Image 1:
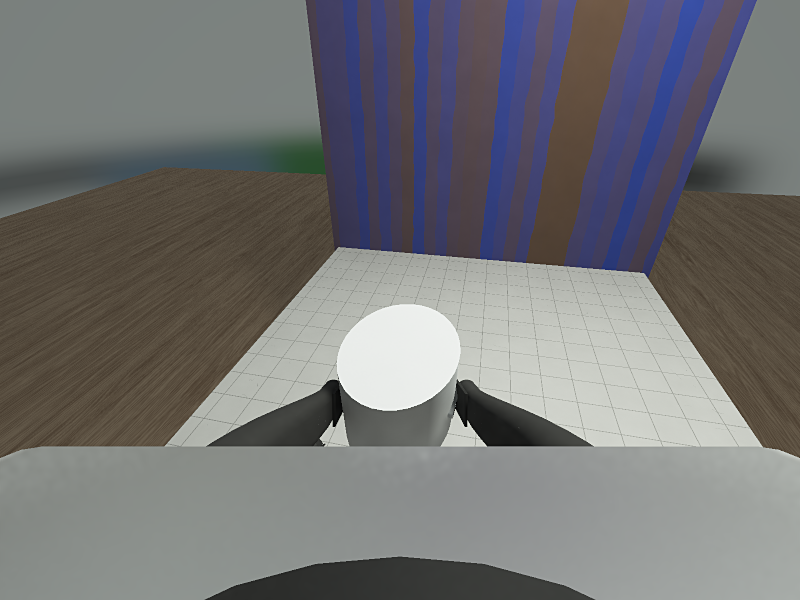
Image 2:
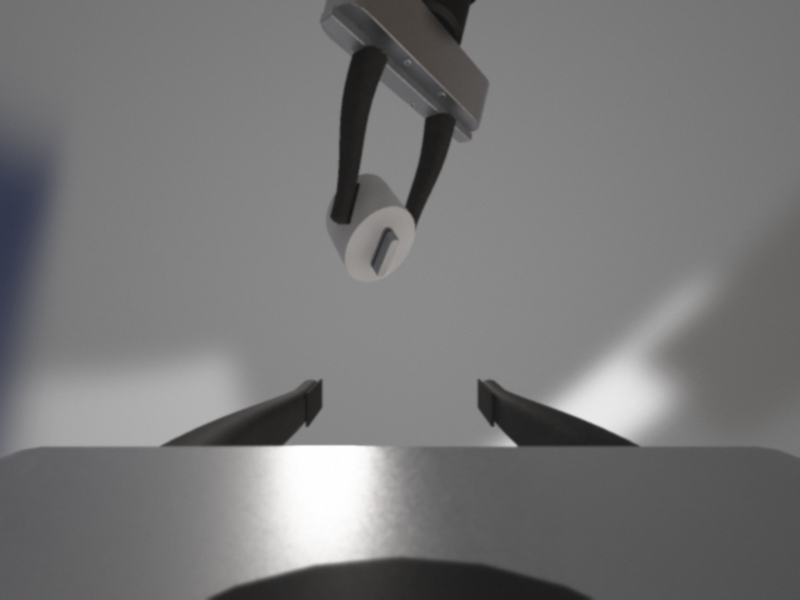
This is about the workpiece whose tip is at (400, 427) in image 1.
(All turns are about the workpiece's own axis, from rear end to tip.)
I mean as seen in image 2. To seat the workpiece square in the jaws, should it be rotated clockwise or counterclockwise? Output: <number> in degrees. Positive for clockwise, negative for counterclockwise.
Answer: 19
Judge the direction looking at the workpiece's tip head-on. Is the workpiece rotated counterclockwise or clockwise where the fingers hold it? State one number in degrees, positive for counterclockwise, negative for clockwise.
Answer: 19
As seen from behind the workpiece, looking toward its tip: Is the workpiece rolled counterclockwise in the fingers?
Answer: No
